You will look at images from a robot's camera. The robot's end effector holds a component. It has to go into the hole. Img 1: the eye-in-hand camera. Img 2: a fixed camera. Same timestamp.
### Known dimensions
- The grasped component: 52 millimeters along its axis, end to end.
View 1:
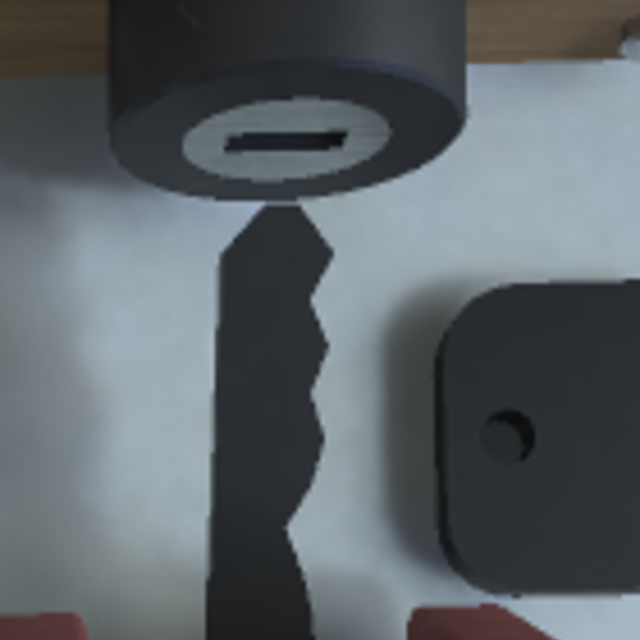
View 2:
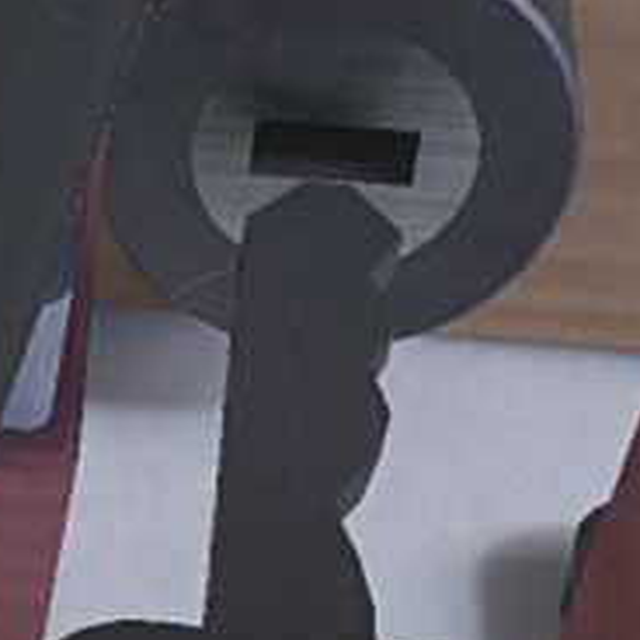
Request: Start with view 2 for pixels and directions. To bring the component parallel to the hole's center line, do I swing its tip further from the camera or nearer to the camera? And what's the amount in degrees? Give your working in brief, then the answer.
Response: Tip at x=325, y=203
20 mm back along its center line: x=301, y=507
If it were straight, that would be at x=330, y=436
The difference has a component of 74.8 px further from the camera
At about 18.9 px/mm, that's 74.8 / 18.9 = 4.0 mm
Its rear end leans asin(4.0 / 20) = 12° that way, so its tip points nearer to the camera
So: further, 12°
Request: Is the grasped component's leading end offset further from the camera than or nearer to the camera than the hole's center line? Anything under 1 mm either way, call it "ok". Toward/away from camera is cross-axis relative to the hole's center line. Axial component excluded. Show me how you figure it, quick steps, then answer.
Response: View 2: tip at x=325, y=203, hole at x=334, y=152
View 1: tip at x=279, y=207, hole at x=285, y=141
Let g be the gap along the axis, d the offset away from view 2's camera, and s the offset to the right in view 2
s ≈ -0.5 mm
In view 2 it looks 2.4 mm out along the axis: 0.49 g + 0.87 d = 2.4
In view 1 it looks 4.0 mm out along the axis: 0.93 g + 0.36 d - 0.01 s = 4.0
Solving: g = 4.1 mm, d = 0.4 mm
So: ok
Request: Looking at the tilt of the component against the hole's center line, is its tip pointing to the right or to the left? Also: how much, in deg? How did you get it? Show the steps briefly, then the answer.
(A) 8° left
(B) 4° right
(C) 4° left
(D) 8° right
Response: Tip at x=325, y=203
20 mm back along its center line: x=301, y=507
If it were straight, that would be at x=330, y=436
The difference has a component of 30.8 px to the left
At about 23.45 px/mm, that's 30.8 / 23.45 = 1.3 mm
Its rear end leans asin(1.3 / 20) = 4° that way, so its tip points to the right
So: B
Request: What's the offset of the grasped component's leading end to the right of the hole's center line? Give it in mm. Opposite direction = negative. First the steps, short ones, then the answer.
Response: Tip at x=325, y=203, hole at x=334, y=152
Gap along the axis ≈ 4.2 mm
Pushed straight in, it lands at x=324, y=159
Its miss has a component of 10.2 px to the left
Scale that way ≈ 21.52 px/mm
Offset = 10.2 / 21.52 = 0.5 mm
So: -0.5
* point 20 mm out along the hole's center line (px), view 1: x=290, y=446
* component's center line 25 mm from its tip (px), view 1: x=263, y=591
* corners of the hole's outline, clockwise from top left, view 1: x=227, y=133, x=348, y=130, x=341, y=148, x=223, y=151
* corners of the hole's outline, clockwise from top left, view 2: x=256, y=118, x=422, y=130, x=412, y=186, x=248, y=173
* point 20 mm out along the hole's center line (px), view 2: x=339, y=377
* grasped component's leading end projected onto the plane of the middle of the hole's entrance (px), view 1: x=278, y=143
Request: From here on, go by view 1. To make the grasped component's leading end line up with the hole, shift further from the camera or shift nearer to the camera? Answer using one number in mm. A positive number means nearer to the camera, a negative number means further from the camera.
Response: 0.4
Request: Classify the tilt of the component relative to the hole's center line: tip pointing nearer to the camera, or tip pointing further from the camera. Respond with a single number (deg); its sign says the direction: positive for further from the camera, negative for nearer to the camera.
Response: -12
